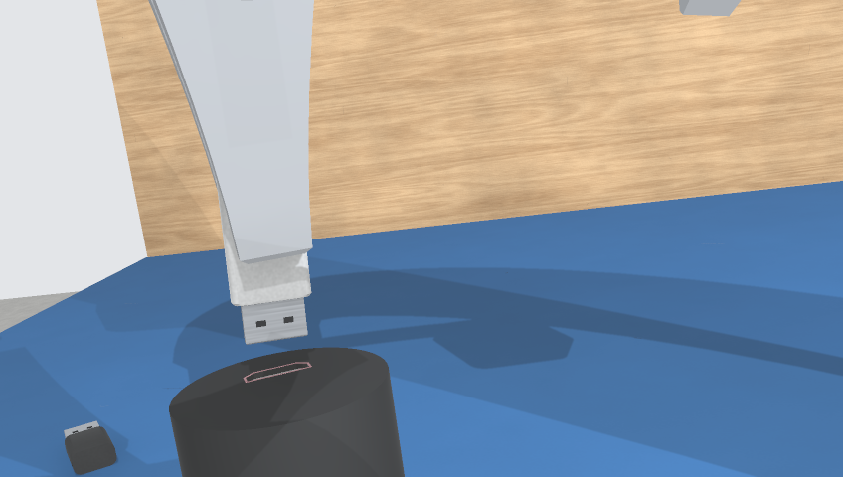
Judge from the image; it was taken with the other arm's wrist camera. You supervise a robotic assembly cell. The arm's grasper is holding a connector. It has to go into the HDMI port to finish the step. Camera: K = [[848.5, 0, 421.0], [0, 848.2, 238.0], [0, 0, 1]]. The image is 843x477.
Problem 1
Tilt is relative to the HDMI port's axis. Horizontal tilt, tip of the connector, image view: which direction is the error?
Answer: Left
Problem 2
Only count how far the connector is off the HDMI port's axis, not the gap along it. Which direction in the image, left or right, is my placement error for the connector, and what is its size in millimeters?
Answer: Right, 1.0 mm
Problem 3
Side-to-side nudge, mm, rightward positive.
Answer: -1.0 mm
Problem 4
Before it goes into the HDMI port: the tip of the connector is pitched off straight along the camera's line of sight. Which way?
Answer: Toward the lens
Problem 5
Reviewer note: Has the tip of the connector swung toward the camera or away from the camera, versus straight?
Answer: The tip has swung 5.3° toward the camera.
